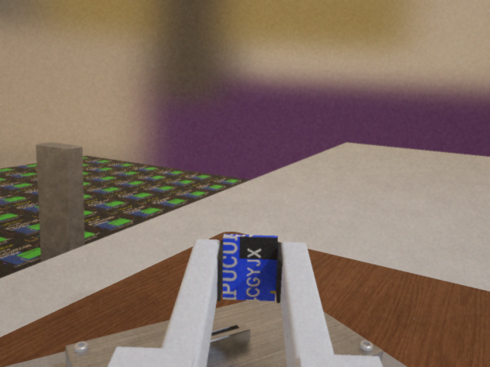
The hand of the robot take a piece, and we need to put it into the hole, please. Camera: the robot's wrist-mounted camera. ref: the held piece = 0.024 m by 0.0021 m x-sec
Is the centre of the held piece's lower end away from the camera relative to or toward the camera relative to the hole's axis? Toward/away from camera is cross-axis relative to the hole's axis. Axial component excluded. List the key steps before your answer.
Lower end at (248, 299), hole at (215, 332)
Gap along the axis ≈ 12.3 mm
Pushed straight in, it lands at (247, 323)
Its miss has a component of 10.8 px away from the camera
Scale that way ≈ 1.17 px/mm
Offset = 10.8 / 1.17 = 9.2 mm
Final answer: away
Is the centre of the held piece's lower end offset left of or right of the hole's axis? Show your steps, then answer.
Lower end at (248, 299), hole at (215, 332)
Gap along the axis ≈ 12.3 mm
Pushed straight in, it lands at (247, 323)
Its miss has a component of 31.4 px right
Scale that way ≈ 2.19 px/mm
Offset = 31.4 / 2.19 = 14.3 mm
Final answer: right
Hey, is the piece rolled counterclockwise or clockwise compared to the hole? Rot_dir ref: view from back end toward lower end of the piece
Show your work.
Across its lower end, its midline runs from (222, 298) to (274, 300)
Matched to the hole, that would run from (226, 306) to (270, 292)
So it's rolled about 34° clockwise
Final answer: clockwise
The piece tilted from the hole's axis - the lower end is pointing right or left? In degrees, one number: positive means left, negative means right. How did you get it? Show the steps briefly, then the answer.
Lower end at (248, 299)
30 mm back along its center line: (250, 239)
If it were straight, that would be at (252, 237)
The difference has a component of 2.1 px left
At about 2.25 px/mm, that's 2.1 / 2.25 = 0.9 mm
Its back end leans asin(0.9 / 30) = 2° that way, so its lower end points right
Final answer: -2
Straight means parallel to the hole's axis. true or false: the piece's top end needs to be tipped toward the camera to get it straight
false
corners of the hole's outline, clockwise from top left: (189, 338), (237, 325), (240, 327), (191, 341)
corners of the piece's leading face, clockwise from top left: (222, 297), (274, 299), (274, 301), (222, 299)
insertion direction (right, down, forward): [-0.06, 0.98, 0.21]
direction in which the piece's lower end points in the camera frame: [-0.02, 0.95, 0.30]
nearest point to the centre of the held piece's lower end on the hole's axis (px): (216, 307)
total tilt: 6°
